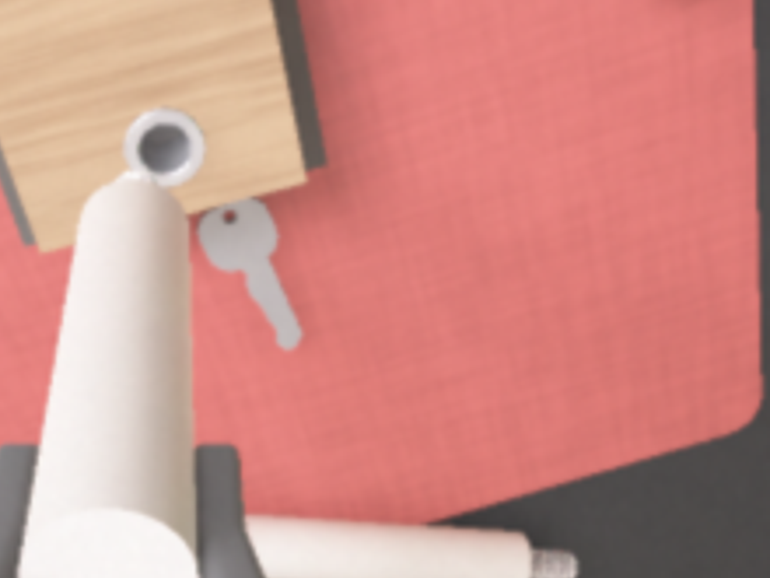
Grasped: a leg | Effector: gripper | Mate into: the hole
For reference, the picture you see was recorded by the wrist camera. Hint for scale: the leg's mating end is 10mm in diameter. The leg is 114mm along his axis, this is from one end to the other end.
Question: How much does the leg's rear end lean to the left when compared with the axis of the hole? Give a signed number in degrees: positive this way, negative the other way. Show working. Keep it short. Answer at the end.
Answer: Tip at (137,193)
50 mm back along its center line: (128,311)
If it were straight, that would be at (150,323)
The difference has a component of 19.9 px to the left
At about 6.15 px/mm, that's 19.9 / 6.15 = 3.2 mm
Its rear end leans asin(3.2 / 50) = 4° that way, so its tip points to the right
=> 4

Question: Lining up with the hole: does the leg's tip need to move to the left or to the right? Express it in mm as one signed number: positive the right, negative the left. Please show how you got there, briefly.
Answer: Tip at (137,193), hole at (165,150)
Gap along the axis ≈ 24.2 mm
Pushed straight in, it lands at (132,146)
Its miss has a component of 32.0 px to the left
Scale that way ≈ 4.59 px/mm
Offset = 32.0 / 4.59 = 7.0 mm
=> 7.0

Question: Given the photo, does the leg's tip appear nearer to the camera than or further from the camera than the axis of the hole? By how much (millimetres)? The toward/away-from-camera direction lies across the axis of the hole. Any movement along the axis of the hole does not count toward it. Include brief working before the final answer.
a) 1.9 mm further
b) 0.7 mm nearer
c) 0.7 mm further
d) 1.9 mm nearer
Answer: Tip at (137,193), hole at (165,150)
Gap along the axis ≈ 24.2 mm
Pushed straight in, it lands at (132,146)
Its miss has a component of 8.4 px nearer to the camera
Scale that way ≈ 4.38 px/mm
Offset = 8.4 / 4.38 = 1.9 mm
=> d

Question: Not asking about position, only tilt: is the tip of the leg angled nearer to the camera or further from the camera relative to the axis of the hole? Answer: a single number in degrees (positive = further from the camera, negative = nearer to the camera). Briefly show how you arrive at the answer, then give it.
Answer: Tip at (137,193)
50 mm back along its center line: (128,311)
If it were straight, that would be at (150,323)
The difference has a component of 14.0 px nearer to the camera
At about 5.31 px/mm, that's 14.0 / 5.31 = 2.6 mm
Its rear end leans asin(2.6 / 50) = 3° that way, so its tip points further from the camera
=> 3
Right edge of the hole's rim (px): (191,146)
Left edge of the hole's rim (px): (138,153)
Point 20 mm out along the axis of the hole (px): (171,188)
